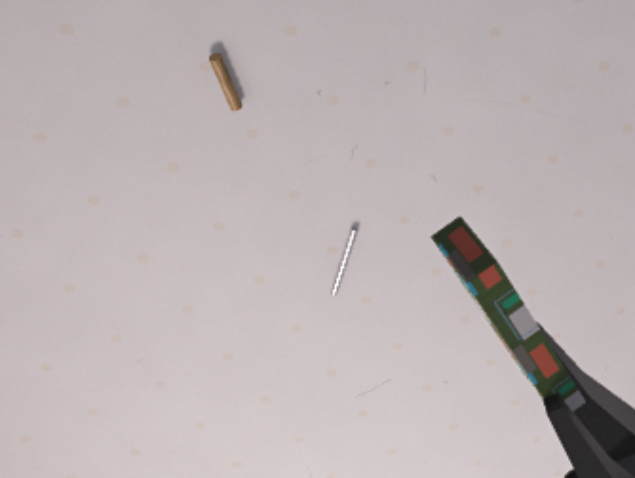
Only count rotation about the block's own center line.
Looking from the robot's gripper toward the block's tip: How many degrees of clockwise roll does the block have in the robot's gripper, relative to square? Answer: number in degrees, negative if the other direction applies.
17
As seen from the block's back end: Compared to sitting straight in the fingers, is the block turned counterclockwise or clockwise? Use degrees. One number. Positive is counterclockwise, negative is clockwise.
-17
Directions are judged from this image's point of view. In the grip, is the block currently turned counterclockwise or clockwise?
Counterclockwise
